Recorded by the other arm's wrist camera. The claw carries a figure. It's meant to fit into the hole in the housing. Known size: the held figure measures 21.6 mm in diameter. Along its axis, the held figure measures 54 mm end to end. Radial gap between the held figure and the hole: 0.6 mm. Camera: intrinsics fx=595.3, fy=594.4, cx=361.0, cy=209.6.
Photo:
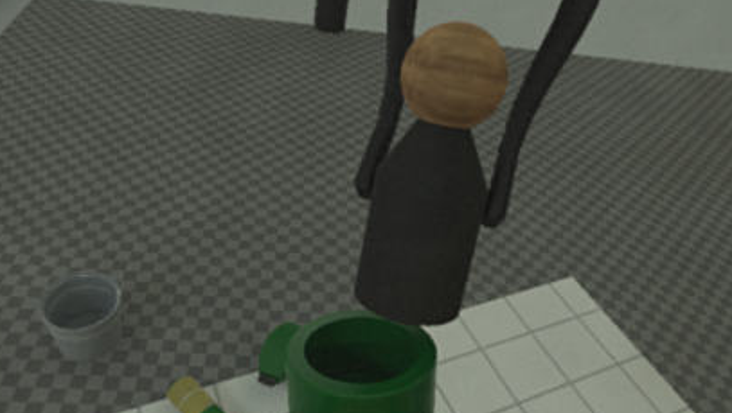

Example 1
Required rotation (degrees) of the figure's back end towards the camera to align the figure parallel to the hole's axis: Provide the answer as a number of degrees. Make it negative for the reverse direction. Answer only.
6.1

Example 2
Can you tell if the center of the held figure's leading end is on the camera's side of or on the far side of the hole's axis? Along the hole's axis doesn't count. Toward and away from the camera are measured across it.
Far side

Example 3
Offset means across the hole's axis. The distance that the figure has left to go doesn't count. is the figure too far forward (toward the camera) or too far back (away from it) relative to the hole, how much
too far back, 6 mm

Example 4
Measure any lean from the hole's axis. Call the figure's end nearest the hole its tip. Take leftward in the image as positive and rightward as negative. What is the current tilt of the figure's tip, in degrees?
9.7°

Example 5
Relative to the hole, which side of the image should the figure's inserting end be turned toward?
Right

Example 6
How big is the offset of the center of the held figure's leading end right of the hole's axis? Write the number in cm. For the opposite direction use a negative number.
0.9

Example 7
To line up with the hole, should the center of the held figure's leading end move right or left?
Left
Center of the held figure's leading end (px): (406, 301)
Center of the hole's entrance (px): (361, 347)
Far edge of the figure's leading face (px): (403, 282)
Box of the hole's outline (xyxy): [303, 317, 419, 383]
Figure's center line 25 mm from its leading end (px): (431, 182)
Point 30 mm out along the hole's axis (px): (361, 204)
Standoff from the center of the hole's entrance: 0.7 cm
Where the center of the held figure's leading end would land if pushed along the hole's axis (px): (405, 332)
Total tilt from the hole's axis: 11.5°
